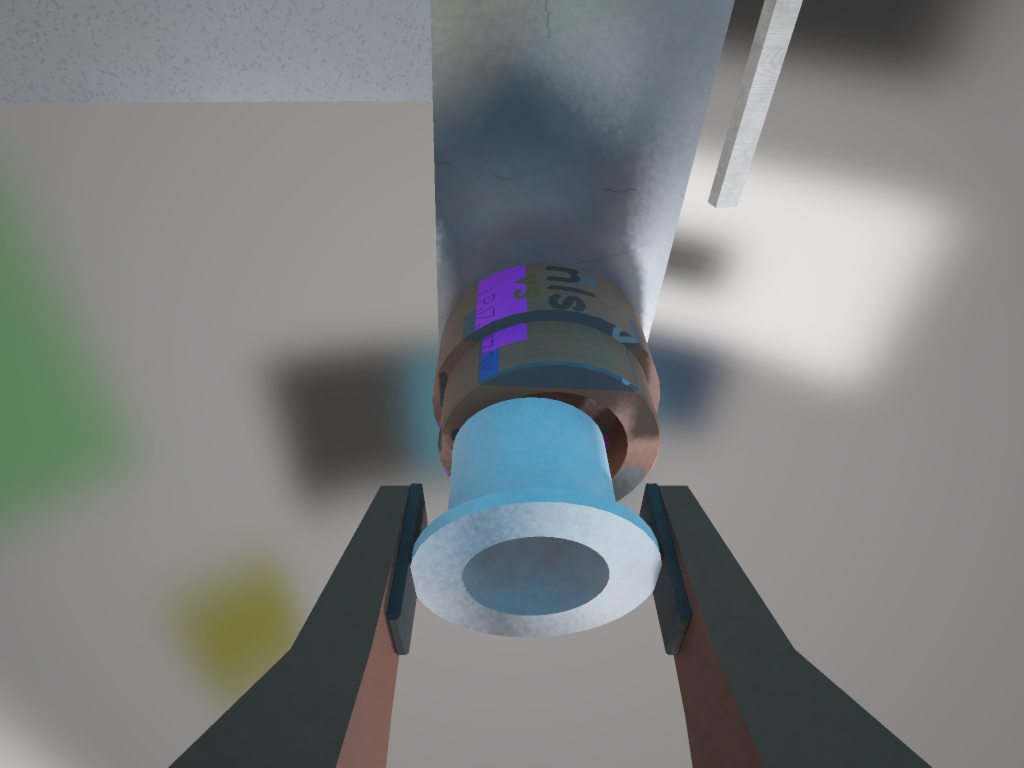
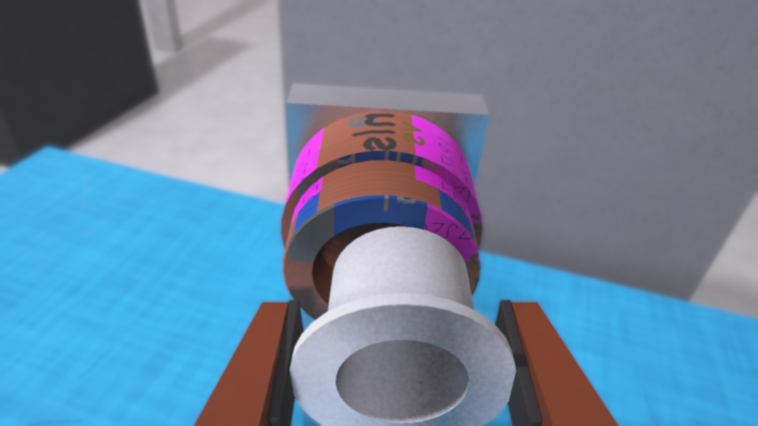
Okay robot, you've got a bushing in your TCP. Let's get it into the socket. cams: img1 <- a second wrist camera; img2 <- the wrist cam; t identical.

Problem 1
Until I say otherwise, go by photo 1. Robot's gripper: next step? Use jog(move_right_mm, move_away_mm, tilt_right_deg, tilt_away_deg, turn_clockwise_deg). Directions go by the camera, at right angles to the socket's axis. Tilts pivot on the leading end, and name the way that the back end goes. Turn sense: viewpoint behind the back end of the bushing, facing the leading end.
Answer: jog(3.4, 0.5, -1, -2, 0)
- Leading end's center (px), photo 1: (528, 453)
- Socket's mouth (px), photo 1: (549, 451)
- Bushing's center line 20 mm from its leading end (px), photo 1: (534, 564)
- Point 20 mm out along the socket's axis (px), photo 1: (557, 558)
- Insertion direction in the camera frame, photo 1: [-0.01, -0.63, 0.78]
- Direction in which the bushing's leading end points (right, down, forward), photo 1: [-0.02, -0.65, 0.76]
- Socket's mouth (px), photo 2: (381, 276)
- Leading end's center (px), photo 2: (400, 280)
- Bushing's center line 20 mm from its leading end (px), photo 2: (401, 372)
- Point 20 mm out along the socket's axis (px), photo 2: (380, 370)
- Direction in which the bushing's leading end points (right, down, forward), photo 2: [0.02, -0.57, 0.82]
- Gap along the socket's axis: 0.6 mm
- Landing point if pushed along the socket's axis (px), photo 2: (399, 278)
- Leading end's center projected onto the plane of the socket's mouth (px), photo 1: (528, 450)
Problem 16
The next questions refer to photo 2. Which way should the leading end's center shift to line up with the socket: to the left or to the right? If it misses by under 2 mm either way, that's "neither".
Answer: Left
